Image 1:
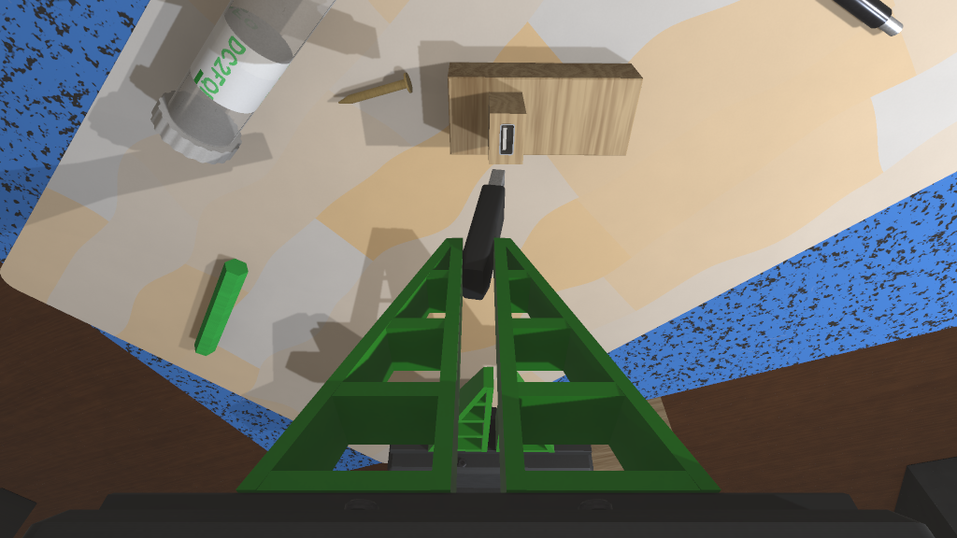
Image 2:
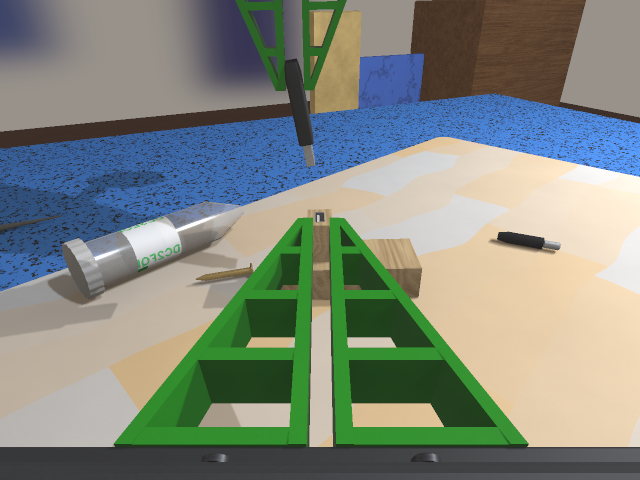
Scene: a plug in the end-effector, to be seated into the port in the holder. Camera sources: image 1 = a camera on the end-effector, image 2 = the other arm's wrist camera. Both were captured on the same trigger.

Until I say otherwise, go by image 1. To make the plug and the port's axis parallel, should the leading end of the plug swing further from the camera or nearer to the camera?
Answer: further
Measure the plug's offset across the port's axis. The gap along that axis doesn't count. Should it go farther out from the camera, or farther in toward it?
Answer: Farther in toward the camera, 0.7 mm.
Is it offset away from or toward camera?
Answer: Away
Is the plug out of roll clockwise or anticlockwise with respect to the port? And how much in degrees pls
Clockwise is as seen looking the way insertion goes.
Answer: anticlockwise, 0.4 degrees
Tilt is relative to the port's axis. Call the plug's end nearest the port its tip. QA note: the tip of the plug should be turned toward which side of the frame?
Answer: Left
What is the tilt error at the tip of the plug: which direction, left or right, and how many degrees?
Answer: Right, 9.9°
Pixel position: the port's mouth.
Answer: x=506, y=139
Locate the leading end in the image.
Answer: x=498, y=183
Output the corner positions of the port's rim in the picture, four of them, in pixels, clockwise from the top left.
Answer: x=501, y=125, x=513, y=125, x=512, y=154, x=500, y=154
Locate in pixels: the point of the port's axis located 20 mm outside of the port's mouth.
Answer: x=509, y=162
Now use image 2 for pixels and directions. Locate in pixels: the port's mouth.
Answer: x=319, y=217
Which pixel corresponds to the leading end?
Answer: x=310, y=162
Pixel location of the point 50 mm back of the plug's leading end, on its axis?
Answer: x=291, y=65
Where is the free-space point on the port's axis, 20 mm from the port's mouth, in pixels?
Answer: x=319, y=184
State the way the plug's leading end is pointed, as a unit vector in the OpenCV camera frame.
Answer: [0.17, 0.83, 0.53]
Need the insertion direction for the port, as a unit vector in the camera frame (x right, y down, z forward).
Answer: [0.01, 0.87, 0.49]
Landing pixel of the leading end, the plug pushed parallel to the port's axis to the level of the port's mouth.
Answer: x=311, y=218
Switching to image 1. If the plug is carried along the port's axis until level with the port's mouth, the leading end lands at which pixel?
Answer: x=495, y=142
